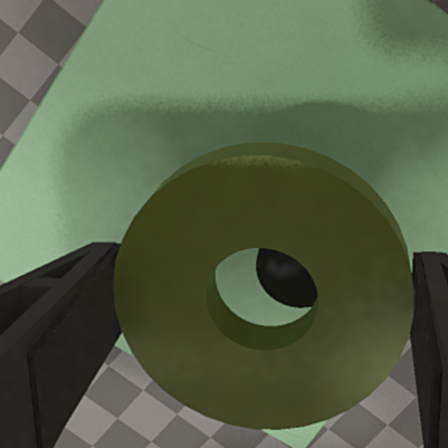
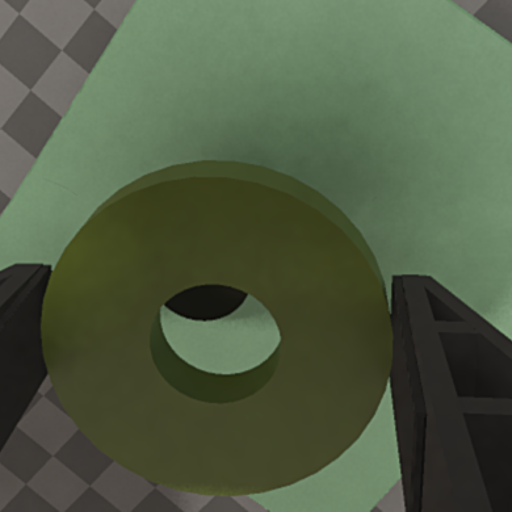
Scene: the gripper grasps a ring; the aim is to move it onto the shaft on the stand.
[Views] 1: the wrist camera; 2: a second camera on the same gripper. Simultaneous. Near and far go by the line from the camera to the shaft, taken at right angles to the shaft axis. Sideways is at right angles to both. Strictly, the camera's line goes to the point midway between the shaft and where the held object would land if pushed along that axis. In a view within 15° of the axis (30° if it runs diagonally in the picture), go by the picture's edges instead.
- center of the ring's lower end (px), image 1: x=268, y=278
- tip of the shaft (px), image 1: x=301, y=266
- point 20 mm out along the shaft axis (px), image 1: x=300, y=323
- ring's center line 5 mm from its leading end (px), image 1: x=264, y=292
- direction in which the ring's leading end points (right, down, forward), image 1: [0.06, -0.25, 0.97]
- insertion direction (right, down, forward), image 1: [-0.01, -0.25, 0.97]
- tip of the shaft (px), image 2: x=198, y=272
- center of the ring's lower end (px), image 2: x=222, y=318
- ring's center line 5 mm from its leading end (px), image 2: x=217, y=335
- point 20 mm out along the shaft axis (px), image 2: x=165, y=335
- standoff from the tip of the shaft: 9.6 mm
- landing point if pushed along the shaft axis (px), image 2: x=234, y=289
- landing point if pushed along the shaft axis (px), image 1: x=271, y=254
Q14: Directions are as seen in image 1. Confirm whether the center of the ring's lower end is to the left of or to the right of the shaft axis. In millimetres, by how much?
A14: left, 5.8 mm
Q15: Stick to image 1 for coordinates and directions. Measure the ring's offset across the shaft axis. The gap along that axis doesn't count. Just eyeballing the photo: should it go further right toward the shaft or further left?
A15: It should go further right.
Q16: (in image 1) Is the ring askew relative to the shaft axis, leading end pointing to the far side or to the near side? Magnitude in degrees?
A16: near side, 0.4 degrees
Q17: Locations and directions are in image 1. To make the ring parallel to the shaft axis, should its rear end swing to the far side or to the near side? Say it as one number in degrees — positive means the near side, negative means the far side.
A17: +0.4
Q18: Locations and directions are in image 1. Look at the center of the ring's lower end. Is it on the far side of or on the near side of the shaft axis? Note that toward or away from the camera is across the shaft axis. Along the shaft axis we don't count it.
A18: near side
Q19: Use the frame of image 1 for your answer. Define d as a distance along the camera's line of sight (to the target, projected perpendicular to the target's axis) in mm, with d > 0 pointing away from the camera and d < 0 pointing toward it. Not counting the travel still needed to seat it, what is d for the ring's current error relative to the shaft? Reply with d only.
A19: -2.1
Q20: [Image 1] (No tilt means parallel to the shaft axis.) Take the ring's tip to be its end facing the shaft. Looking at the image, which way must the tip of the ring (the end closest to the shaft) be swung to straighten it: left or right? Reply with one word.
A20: left
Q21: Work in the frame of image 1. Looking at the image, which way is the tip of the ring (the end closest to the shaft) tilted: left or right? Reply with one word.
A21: right
